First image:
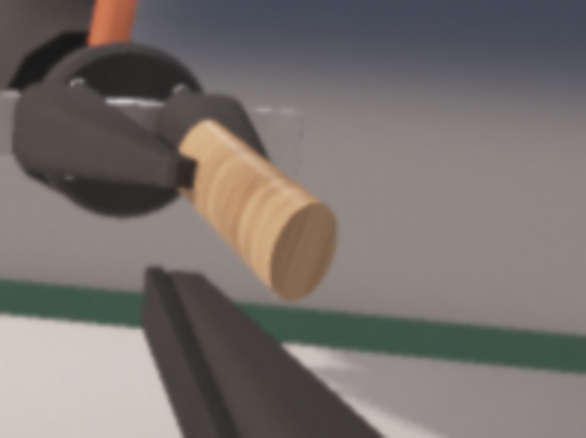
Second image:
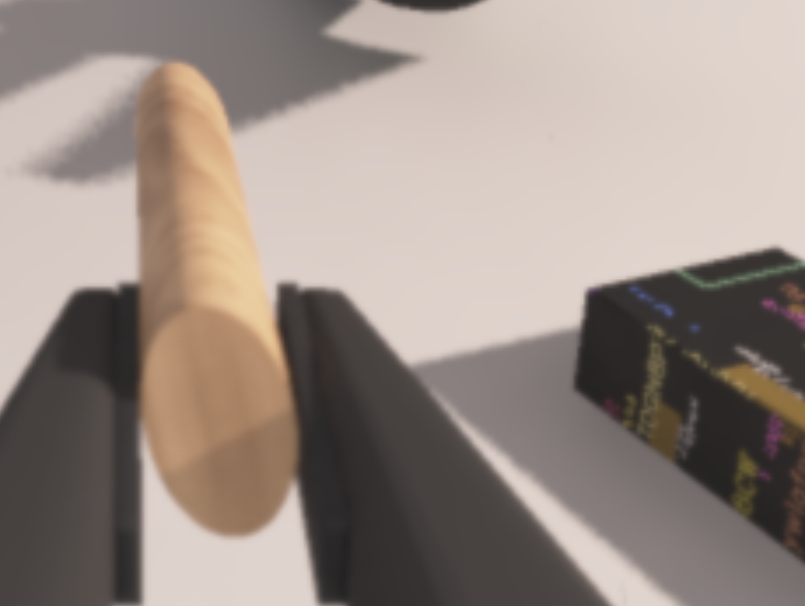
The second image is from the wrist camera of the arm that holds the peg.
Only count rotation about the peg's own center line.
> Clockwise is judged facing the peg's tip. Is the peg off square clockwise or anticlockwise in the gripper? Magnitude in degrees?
clockwise, 12 deg

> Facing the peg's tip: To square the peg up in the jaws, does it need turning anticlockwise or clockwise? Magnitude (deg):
anticlockwise, 12 deg
